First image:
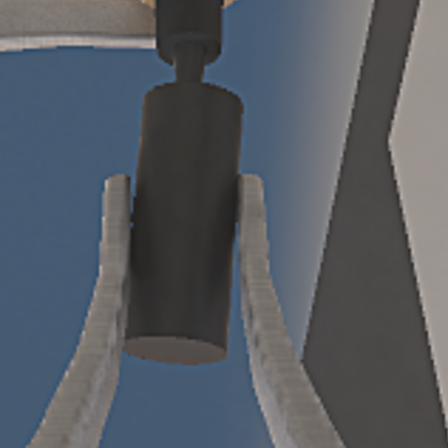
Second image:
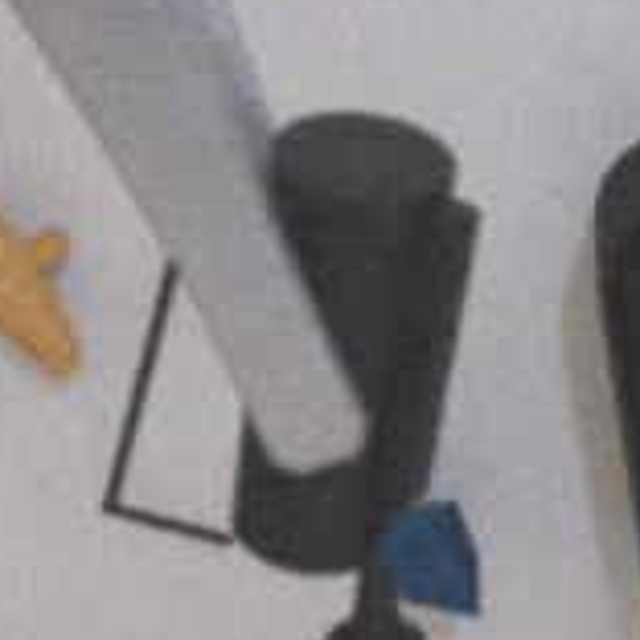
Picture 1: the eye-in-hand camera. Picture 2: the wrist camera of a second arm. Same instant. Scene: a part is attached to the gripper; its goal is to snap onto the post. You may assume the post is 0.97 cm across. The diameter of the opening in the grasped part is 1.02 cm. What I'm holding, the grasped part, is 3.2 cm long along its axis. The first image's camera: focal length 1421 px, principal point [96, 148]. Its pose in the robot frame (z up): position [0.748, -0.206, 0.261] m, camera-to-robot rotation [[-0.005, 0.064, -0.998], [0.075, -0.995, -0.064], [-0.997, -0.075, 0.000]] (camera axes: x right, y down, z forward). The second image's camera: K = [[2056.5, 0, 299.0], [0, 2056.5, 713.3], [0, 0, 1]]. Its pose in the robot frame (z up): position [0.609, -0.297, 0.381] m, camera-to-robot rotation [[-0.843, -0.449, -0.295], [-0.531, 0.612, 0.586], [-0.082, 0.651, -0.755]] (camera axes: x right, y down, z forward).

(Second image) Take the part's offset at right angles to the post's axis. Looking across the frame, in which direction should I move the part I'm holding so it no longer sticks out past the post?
To the right.

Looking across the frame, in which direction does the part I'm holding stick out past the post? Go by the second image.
To the left.

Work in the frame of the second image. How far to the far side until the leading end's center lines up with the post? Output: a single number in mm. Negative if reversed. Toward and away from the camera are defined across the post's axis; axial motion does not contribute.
0

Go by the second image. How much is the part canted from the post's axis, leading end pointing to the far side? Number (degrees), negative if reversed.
4

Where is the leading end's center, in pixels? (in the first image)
[193, 101]

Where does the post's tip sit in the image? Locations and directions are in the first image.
[189, 96]

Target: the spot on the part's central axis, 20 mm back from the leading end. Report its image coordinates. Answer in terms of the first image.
[181, 251]

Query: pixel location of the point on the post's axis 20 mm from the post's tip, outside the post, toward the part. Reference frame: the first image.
[190, 233]

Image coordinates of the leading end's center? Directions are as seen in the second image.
[310, 528]

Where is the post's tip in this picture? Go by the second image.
[376, 571]

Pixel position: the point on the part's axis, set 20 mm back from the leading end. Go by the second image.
[342, 310]

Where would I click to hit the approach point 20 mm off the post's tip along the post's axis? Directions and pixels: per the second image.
[377, 349]

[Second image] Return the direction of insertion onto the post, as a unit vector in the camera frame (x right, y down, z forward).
[0.02, 0.78, 0.62]

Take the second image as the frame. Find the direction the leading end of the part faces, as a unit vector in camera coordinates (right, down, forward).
[-0.11, 0.73, 0.68]

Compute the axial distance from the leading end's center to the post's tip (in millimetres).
4

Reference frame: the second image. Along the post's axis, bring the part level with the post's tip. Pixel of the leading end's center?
[310, 569]

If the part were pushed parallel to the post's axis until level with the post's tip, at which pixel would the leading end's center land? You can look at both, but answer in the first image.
[193, 75]
